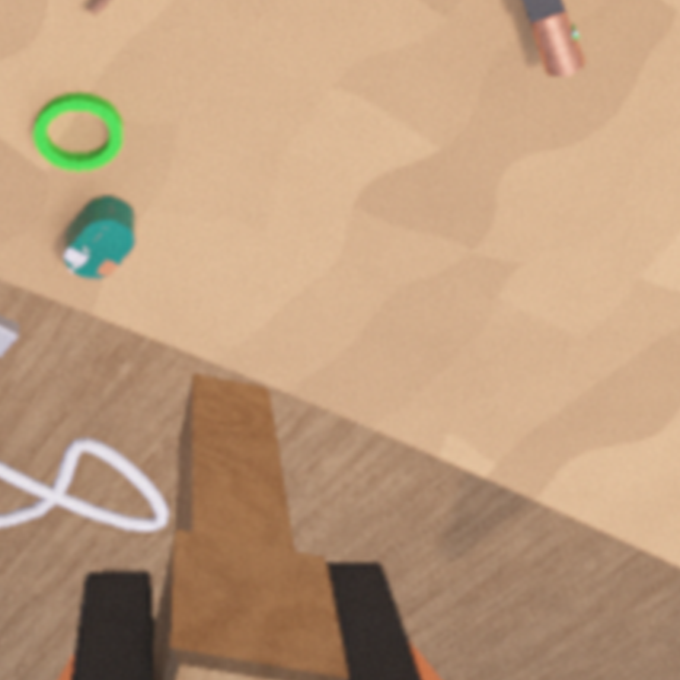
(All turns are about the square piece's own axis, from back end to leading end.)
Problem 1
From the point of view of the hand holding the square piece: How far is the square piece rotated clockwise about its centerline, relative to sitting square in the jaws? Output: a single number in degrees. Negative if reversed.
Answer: 13
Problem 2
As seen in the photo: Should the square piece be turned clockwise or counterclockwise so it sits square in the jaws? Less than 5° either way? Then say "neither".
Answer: counterclockwise
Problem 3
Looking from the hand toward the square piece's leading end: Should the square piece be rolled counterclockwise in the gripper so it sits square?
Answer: yes
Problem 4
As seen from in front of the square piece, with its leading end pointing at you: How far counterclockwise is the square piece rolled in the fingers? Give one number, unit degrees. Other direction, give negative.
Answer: 13
